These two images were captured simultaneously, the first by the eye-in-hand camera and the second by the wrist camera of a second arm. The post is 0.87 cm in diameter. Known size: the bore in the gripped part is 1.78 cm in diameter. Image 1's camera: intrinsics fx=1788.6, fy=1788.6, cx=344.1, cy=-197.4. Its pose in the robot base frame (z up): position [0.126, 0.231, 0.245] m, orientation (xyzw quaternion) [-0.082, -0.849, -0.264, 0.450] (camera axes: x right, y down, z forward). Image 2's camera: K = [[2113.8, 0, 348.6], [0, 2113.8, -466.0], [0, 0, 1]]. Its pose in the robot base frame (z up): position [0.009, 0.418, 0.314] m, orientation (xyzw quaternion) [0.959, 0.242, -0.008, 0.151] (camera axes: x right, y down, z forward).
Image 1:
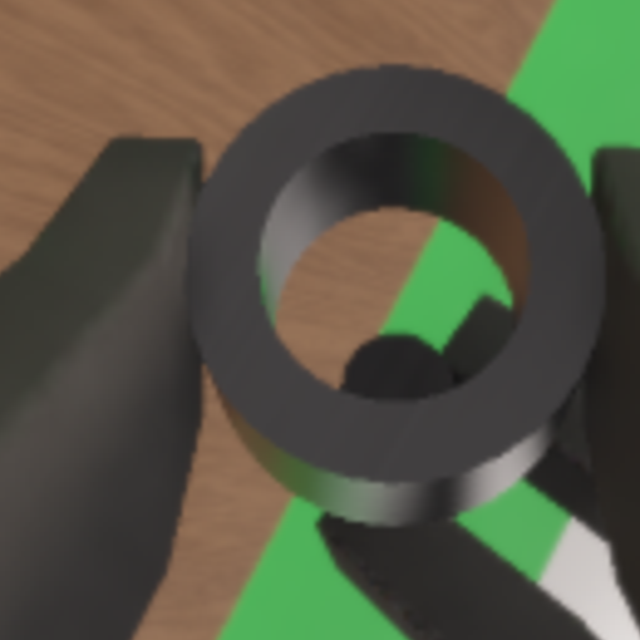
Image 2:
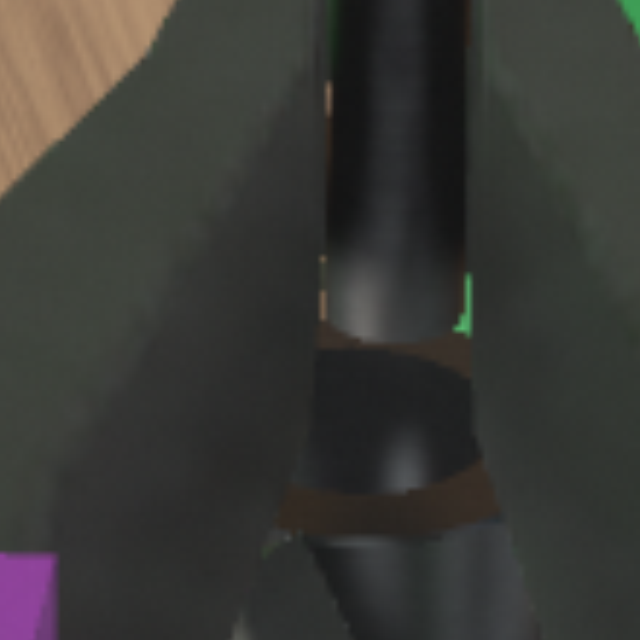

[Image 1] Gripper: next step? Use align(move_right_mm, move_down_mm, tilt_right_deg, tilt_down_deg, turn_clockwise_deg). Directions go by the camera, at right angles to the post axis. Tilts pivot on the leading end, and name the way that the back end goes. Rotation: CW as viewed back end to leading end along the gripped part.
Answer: align(0.1, 2.8, 0, 0, 0)
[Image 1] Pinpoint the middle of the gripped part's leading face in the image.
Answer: [395, 327]
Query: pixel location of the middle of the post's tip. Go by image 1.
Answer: [397, 389]
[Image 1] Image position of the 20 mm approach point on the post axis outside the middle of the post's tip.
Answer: [398, 326]
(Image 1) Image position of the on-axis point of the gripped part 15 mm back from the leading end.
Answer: [394, 271]
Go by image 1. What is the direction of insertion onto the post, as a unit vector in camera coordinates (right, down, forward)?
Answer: [0.02, 0.50, 0.87]
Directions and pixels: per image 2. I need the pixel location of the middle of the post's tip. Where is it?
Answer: [393, 309]
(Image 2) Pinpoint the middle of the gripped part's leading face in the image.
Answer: [357, 415]
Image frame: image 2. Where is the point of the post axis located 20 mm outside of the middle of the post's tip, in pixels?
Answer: [386, 613]
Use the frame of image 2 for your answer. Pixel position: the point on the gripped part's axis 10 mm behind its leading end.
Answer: [353, 564]
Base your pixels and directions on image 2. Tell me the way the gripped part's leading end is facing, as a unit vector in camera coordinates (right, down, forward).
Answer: [0.02, -0.99, -0.10]
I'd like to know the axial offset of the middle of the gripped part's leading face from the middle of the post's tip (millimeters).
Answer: 8.0 mm
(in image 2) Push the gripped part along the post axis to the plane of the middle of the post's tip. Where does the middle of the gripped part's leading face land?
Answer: [359, 295]
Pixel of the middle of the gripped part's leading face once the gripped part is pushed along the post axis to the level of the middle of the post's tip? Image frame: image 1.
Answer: [394, 352]
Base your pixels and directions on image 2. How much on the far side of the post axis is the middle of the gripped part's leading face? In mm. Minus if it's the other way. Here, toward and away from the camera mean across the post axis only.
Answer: 1.8
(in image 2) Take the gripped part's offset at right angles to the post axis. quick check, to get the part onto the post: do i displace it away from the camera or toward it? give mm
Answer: toward the camera, 1.8 mm
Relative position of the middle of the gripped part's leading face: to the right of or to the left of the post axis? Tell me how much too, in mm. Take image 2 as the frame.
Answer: Left, 2.1 mm
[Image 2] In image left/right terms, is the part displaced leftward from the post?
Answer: Yes
